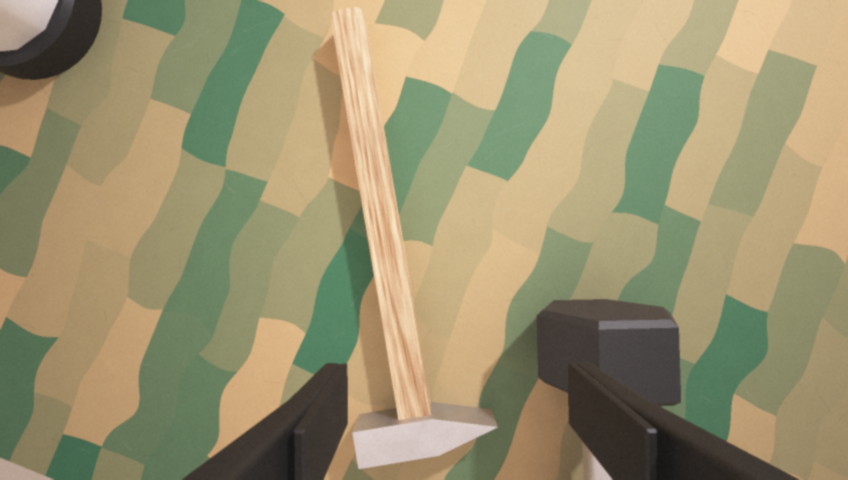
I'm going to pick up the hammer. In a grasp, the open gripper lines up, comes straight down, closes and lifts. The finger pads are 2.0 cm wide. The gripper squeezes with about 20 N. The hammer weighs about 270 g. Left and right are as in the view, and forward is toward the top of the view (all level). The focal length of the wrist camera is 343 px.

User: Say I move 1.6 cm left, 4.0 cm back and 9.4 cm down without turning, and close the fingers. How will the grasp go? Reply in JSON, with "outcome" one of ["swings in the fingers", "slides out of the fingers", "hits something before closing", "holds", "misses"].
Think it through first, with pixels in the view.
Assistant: Open fingertips: [357, 390] and [477, 390]
Their height above the table: 0.9 cm
Way in: clear.
The fingers overlap it by 0.7 cm from their tips.
Width at the pads: 2.1 cm
Once gripped, the pads press on it head-on.
Weight: about 270 g
Center of mass: [408, 395], 0.3 cm horizontally from the middle of where it's gripped
The pads can hold that.
Answer: {"outcome": "holds"}

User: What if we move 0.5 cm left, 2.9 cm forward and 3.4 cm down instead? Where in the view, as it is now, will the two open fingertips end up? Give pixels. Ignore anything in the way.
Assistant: [354, 292] and [522, 291]

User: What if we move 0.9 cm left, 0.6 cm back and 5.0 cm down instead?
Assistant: [353, 360] and [505, 360]
